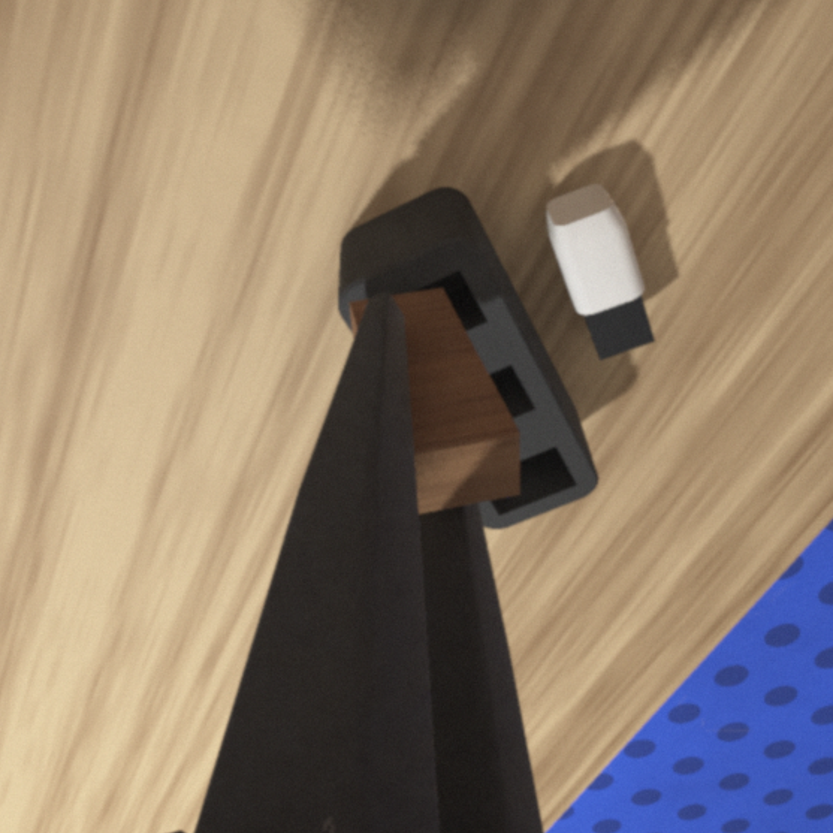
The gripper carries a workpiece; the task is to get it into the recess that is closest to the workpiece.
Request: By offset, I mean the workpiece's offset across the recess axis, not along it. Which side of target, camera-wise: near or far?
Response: Near.
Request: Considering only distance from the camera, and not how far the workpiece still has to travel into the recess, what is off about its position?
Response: It is too close to the camera
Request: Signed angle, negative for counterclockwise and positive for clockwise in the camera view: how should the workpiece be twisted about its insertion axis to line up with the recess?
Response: -23.7°
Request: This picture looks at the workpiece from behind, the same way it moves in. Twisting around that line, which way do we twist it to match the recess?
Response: Counterclockwise.
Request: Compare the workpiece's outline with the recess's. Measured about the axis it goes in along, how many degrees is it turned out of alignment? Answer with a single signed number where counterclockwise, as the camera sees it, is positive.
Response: -23.7 degrees
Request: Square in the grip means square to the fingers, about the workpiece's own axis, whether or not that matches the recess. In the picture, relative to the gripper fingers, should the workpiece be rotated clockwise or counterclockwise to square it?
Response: It should be rotated counterclockwise.
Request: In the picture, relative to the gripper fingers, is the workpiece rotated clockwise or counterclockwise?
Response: It's rotated clockwise.
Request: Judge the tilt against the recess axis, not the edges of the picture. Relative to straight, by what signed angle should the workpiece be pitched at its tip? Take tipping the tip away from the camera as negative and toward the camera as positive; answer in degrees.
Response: +3.2°
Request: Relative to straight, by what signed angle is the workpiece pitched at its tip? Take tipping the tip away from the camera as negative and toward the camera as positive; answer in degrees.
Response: -3.2°
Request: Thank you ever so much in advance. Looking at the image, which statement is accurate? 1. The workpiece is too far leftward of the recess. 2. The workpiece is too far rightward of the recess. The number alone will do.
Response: 1
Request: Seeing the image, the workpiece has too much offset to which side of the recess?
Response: The left
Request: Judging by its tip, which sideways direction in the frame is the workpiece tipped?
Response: Left
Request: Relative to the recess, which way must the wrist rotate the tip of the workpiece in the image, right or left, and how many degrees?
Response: Right, 9.2 degrees
